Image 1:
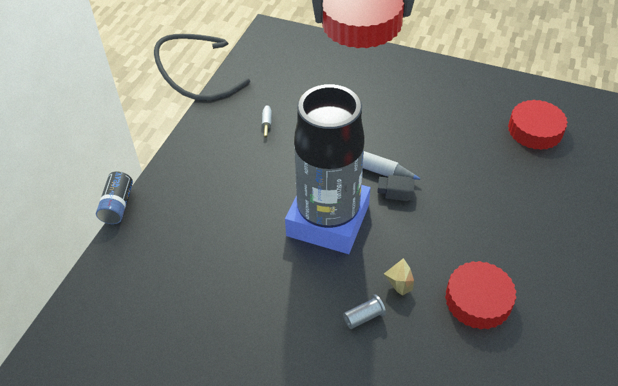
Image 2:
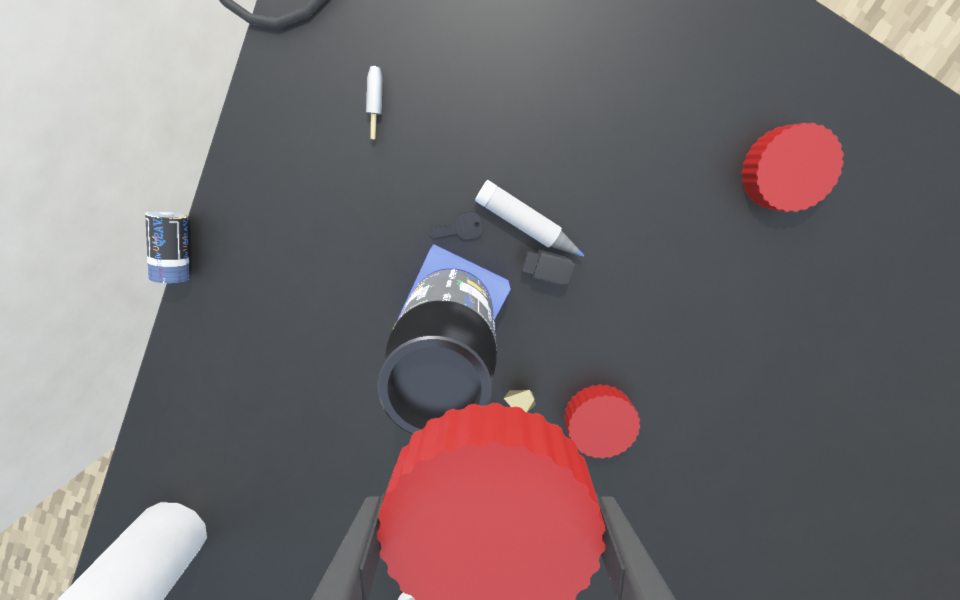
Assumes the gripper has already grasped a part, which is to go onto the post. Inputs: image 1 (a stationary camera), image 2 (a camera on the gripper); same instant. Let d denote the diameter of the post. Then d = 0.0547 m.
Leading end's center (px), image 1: (362, 23)
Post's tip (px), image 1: (329, 105)
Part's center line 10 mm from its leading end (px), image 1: (362, 12)
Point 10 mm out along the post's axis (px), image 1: (329, 96)
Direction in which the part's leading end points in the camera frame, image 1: [0.05, 0.64, 0.77]
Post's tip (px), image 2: (434, 390)
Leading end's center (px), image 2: (490, 491)
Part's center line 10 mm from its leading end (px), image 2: (490, 515)
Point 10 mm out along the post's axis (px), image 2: (432, 400)
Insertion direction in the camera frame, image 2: [0.00, -0.28, 0.96]
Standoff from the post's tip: 75.7 mm
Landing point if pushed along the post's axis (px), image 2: (487, 379)
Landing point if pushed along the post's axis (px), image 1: (358, 98)
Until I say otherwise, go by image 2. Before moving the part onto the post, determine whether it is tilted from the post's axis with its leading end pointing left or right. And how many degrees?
2° right
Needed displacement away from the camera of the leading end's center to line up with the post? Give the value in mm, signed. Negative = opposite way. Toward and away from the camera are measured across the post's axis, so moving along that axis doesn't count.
8.0
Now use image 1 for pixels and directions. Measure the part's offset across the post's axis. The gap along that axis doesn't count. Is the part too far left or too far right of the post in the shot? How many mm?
Right, 23.8 mm
